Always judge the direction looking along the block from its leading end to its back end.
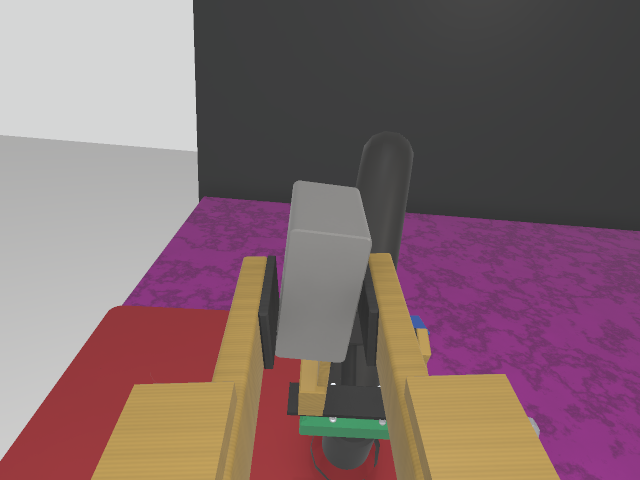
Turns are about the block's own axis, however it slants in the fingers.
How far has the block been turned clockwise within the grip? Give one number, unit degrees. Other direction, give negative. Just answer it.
-9
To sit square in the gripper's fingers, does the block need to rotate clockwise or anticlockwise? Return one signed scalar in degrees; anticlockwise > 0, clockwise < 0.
-9
